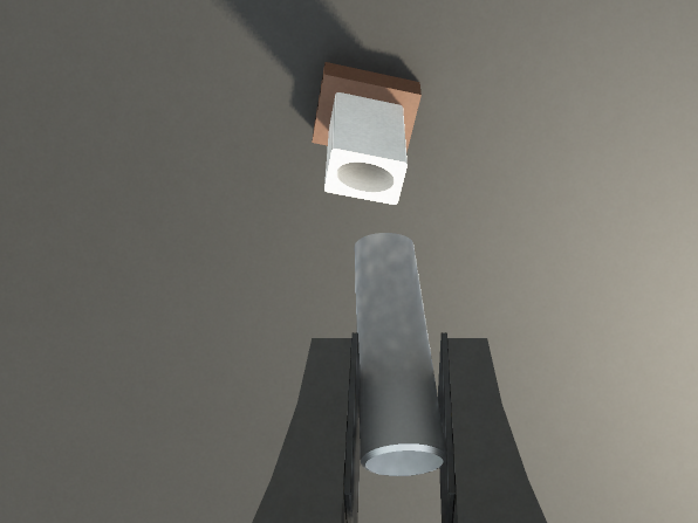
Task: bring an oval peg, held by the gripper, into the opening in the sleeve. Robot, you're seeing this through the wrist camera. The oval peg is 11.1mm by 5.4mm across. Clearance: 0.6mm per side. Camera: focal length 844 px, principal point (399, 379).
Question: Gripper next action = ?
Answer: Swing the oval peg's rear end 7° further from the camera, pivoting on its leading end. Turn it 13° clockwise, as seen from its rear end. Shift the oval peg 3 mm to the left and 1 mm nearer to the camera. Then push it straight in.

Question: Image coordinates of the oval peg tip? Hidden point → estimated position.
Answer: (384, 244)

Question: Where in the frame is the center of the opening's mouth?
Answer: (365, 177)

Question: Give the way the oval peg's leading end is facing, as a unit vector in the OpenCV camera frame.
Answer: [-0.06, -0.57, 0.82]

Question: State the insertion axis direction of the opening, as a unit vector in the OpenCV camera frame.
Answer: [-0.03, -0.67, 0.75]

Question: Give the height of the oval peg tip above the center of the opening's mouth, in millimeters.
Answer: 24

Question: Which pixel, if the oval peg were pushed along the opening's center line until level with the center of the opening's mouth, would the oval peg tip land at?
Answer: (382, 180)
